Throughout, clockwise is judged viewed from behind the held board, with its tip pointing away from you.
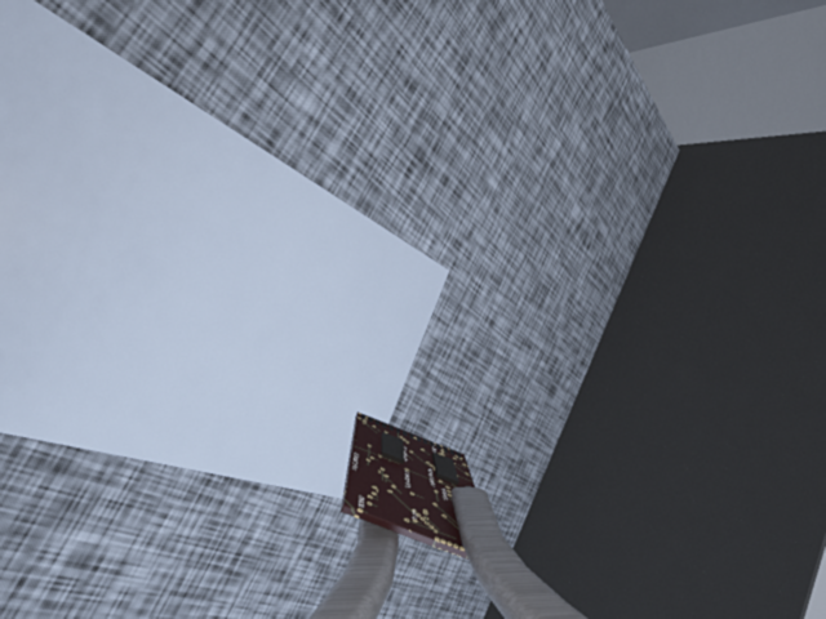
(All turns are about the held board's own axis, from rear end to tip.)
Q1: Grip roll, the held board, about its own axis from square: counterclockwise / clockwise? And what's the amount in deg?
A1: Clockwise, 24.0°
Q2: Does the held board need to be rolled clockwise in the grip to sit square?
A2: No
